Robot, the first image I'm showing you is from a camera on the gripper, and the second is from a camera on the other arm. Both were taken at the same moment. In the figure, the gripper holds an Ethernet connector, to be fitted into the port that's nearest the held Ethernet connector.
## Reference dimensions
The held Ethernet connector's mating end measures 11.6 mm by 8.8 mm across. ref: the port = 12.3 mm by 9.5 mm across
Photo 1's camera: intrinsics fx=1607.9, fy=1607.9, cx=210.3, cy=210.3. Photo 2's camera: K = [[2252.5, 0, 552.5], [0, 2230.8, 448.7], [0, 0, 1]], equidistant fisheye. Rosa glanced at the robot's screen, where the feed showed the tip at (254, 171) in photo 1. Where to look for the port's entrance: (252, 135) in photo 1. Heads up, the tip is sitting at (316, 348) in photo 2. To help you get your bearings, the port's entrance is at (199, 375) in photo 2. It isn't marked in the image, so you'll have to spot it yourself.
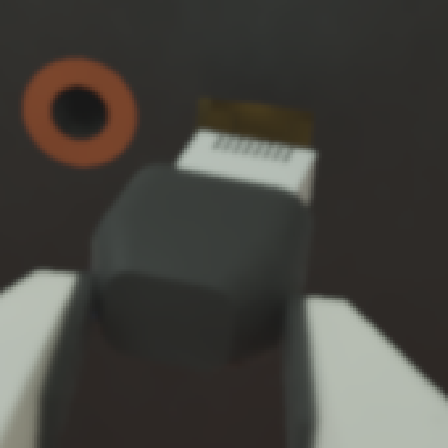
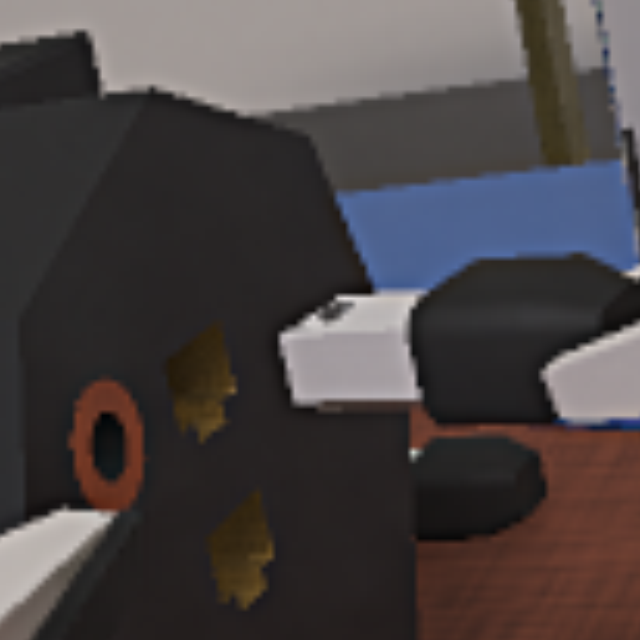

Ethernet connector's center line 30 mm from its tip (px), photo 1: (175, 308)
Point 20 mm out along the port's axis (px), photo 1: (232, 216)
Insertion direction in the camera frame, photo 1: [0.12, -0.43, 0.90]
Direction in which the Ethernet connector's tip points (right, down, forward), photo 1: [0.24, -0.40, 0.89]
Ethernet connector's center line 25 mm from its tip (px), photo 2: (552, 337)
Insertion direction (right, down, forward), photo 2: [-0.94, 0.05, 0.34]
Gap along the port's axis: 12.3 mm
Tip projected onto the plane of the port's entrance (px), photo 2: (202, 357)
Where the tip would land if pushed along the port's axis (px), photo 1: (265, 124)
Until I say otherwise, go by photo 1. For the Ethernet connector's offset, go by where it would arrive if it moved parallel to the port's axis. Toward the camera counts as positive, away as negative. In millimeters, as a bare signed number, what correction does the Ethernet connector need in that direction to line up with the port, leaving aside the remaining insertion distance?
-1.6
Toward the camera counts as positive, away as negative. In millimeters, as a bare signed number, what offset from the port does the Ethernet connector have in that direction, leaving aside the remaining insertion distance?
1.6
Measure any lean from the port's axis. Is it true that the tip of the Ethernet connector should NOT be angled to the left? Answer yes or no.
no
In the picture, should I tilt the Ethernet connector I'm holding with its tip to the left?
Yes
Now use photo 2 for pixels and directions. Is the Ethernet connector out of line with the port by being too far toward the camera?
No
